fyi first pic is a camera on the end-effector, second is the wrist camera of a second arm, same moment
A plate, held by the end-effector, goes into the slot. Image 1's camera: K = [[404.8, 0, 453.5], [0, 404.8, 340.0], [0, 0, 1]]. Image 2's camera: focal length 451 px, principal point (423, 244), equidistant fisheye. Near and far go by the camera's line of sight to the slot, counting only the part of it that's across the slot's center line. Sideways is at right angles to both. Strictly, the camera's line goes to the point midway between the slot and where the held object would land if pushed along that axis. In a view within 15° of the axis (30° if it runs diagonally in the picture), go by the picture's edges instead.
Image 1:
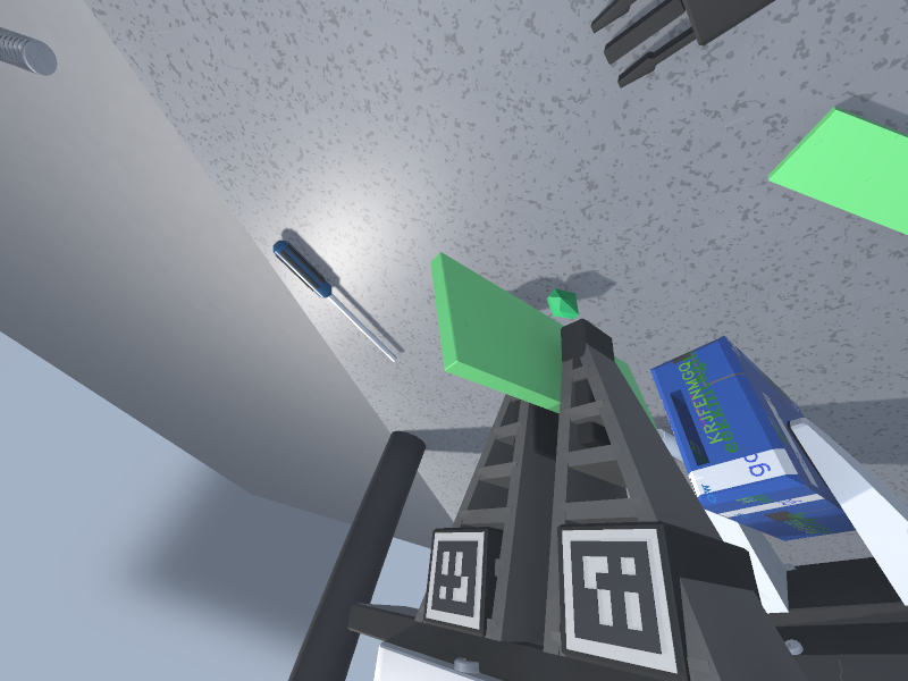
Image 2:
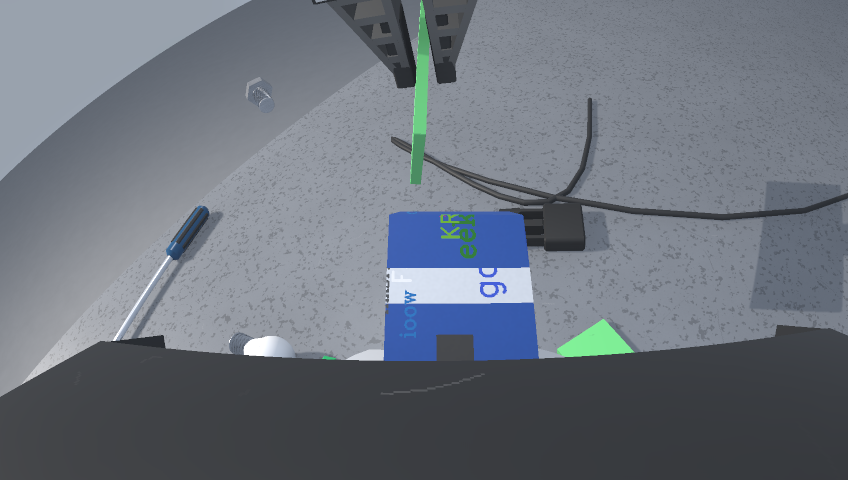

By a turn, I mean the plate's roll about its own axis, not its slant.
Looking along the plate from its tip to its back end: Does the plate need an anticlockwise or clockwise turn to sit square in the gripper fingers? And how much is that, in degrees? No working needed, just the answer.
Anticlockwise, 12°
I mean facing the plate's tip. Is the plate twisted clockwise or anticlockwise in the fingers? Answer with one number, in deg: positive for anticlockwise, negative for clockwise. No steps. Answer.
-12
